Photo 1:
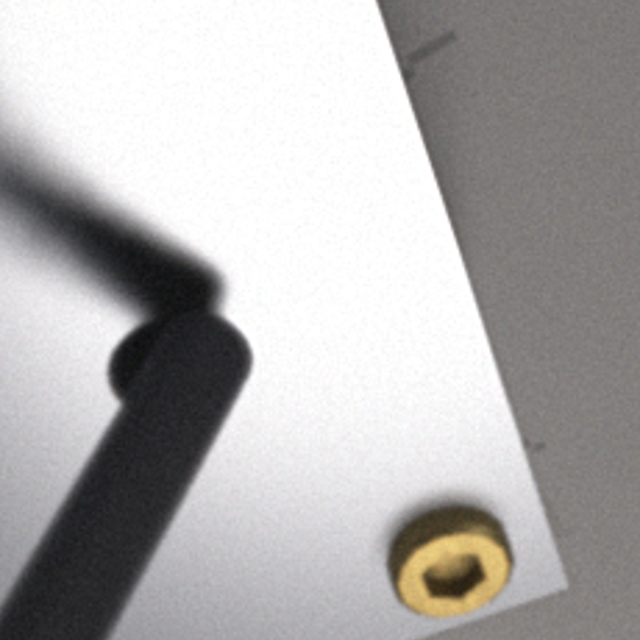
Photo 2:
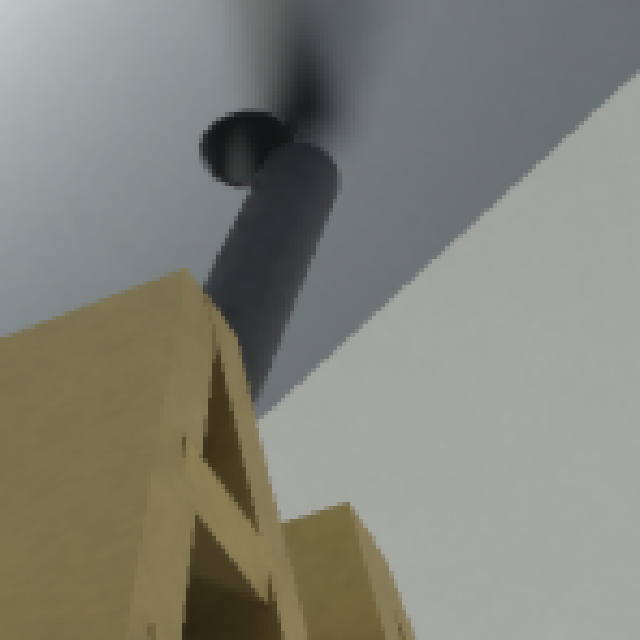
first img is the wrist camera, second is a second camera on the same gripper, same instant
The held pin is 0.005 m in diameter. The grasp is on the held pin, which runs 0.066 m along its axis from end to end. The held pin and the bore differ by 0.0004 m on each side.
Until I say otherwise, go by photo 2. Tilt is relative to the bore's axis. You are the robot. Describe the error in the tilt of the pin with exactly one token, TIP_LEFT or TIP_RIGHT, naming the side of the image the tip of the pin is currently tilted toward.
TIP_RIGHT
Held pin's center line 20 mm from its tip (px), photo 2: (246, 301)
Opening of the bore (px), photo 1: (165, 367)
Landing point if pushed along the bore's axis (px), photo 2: (298, 150)
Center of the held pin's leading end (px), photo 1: (206, 355)
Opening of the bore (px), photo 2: (248, 150)
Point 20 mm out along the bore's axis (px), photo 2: (254, 375)
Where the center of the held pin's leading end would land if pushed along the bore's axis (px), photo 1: (200, 323)

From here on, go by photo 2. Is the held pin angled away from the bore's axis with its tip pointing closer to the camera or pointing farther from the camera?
Farther

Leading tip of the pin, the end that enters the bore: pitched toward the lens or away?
Away
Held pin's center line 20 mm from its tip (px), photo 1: (75, 586)
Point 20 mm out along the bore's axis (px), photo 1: (205, 613)
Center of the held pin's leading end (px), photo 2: (299, 180)

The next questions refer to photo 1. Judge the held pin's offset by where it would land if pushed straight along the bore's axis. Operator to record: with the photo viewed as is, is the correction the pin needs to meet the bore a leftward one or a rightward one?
Leftward

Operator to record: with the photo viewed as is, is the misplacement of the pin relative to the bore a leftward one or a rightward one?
Rightward
